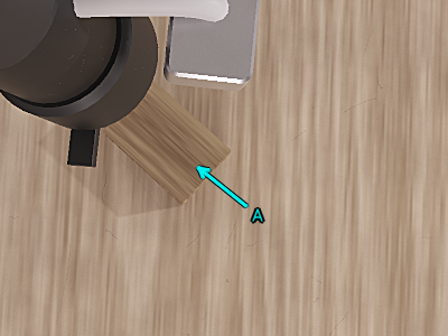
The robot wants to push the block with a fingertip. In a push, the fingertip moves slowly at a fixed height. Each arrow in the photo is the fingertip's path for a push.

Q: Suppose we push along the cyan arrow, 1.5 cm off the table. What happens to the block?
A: It slides along with almost no turn.
